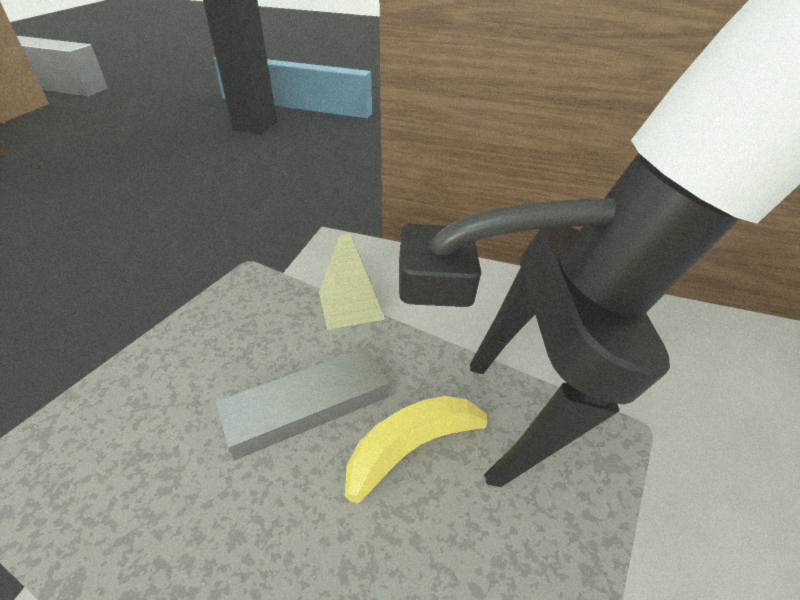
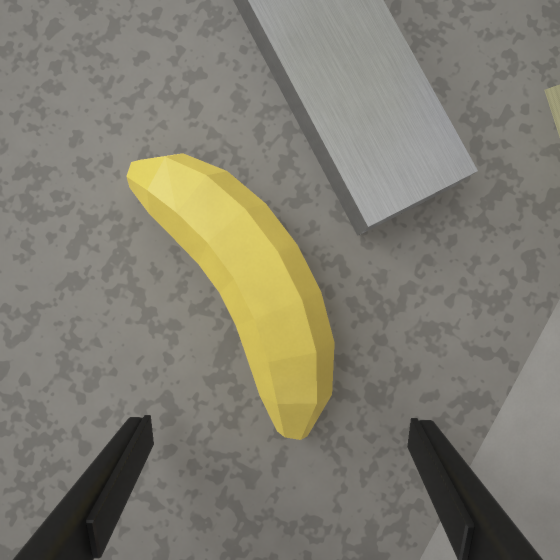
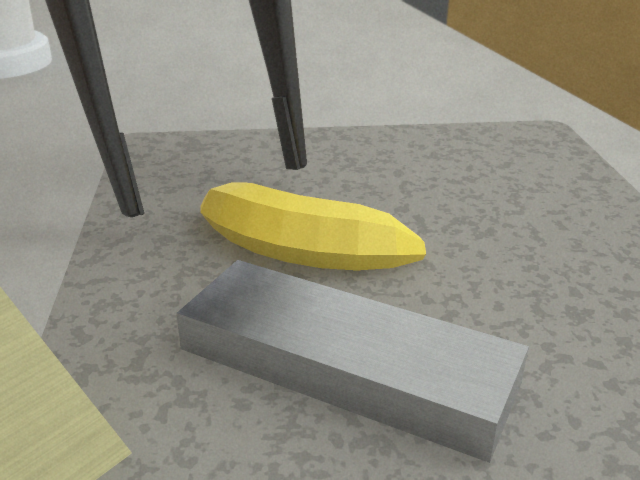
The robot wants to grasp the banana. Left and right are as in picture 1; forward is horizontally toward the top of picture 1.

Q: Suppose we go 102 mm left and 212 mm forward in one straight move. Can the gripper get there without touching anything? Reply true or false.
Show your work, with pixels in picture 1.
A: Path of the gripper's tip: (483, 419) to (366, 255)
Height above the table: 14 mm to 14 mm
After 40 mm, a finger hits the banana at (454, 428).
Answer: false
